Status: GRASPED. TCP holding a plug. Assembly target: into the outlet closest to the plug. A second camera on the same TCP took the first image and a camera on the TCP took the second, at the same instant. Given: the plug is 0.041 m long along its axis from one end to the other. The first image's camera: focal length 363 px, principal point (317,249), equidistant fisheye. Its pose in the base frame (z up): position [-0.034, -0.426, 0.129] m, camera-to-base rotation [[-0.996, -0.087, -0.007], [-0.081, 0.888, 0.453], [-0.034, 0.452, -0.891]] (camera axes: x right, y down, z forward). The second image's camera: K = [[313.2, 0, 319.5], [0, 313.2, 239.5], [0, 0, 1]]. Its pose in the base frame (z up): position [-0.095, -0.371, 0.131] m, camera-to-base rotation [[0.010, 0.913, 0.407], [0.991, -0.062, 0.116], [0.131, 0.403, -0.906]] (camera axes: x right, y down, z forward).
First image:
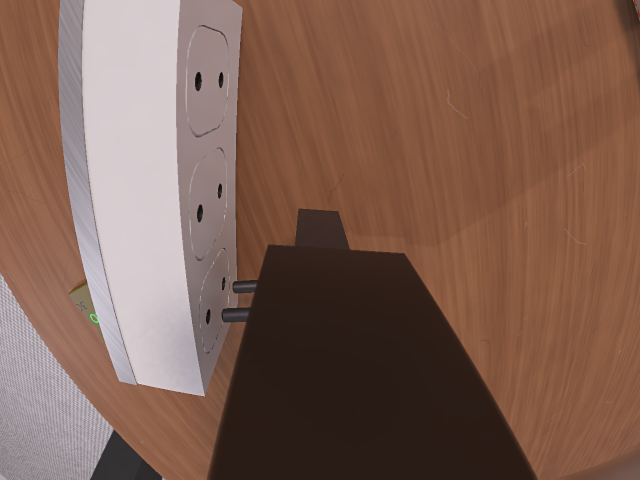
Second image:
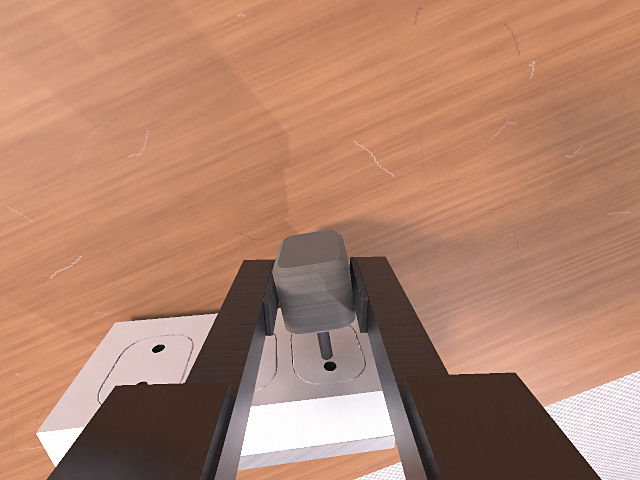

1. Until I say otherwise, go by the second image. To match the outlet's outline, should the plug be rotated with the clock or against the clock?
against
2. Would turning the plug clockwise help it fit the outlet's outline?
No.
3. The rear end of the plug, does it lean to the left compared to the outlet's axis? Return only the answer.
yes
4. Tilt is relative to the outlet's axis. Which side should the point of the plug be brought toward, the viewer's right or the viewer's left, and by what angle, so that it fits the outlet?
The viewer's left, 8°
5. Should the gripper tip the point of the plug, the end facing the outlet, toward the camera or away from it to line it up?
Away from it
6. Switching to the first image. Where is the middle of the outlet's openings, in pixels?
(216,299)
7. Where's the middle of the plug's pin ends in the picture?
(228,300)
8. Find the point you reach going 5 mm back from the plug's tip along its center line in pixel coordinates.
(243,299)
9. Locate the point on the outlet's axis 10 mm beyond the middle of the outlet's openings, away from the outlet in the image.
(245,302)
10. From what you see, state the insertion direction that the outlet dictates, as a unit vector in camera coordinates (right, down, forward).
[-1.00, -0.09, -0.01]
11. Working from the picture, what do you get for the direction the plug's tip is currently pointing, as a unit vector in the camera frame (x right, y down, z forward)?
[-1.00, 0.07, -0.01]
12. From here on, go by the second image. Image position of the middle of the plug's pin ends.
(326,340)
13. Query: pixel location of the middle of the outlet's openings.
(326,348)
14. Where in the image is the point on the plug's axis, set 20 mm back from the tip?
(318,296)
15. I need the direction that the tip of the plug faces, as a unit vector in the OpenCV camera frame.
[0.15, 0.92, 0.35]
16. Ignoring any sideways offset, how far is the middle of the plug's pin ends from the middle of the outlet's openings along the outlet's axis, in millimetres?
4.2 mm
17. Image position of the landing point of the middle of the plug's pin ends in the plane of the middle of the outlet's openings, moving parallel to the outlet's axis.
(326,348)
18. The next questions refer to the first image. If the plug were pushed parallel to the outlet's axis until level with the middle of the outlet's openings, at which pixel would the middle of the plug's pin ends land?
(216,299)
